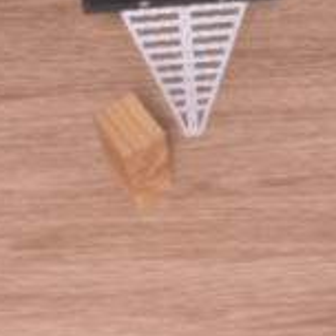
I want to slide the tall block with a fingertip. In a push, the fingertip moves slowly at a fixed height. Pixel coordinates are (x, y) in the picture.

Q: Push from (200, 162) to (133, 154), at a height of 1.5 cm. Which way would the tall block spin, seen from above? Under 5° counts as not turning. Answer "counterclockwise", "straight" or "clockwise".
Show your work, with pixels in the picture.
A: In the picture, it goes mostly left.
The center of mass is at (135, 157). Projected to the push's height, it's at (139, 171).
The push's line passes above the center of mass.
Pushing left, above the center of mass, turns it counterclockwise.
Answer: counterclockwise
